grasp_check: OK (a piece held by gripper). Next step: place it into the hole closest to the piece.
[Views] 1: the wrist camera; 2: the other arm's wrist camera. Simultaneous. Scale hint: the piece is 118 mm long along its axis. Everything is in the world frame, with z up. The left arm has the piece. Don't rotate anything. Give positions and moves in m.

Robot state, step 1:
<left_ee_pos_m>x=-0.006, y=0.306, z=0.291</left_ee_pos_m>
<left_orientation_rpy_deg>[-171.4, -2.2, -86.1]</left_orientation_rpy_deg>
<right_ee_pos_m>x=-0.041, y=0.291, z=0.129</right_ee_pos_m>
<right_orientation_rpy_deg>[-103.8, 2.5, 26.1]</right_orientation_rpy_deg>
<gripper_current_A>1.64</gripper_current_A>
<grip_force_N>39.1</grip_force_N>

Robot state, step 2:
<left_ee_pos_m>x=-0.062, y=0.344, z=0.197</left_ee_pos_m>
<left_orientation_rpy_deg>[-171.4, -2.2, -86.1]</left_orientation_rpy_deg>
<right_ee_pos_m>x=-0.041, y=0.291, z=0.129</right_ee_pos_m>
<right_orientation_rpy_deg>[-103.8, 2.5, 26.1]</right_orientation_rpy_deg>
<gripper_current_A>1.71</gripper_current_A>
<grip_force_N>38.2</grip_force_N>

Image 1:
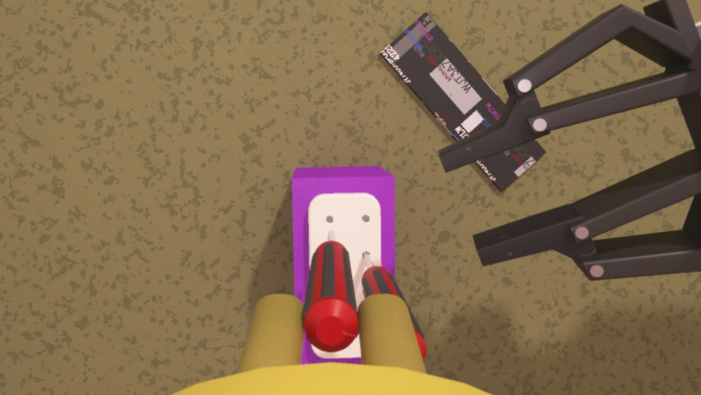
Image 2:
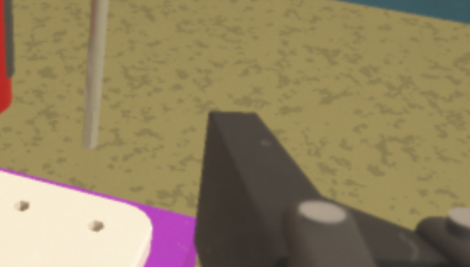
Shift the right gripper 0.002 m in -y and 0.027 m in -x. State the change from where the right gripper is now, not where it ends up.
x=-0.027, y=-0.002, z=0.000
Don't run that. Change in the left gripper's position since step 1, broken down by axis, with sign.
x=-0.056, y=0.038, z=-0.094
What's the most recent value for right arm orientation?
[-103.8, 2.5, 26.1]
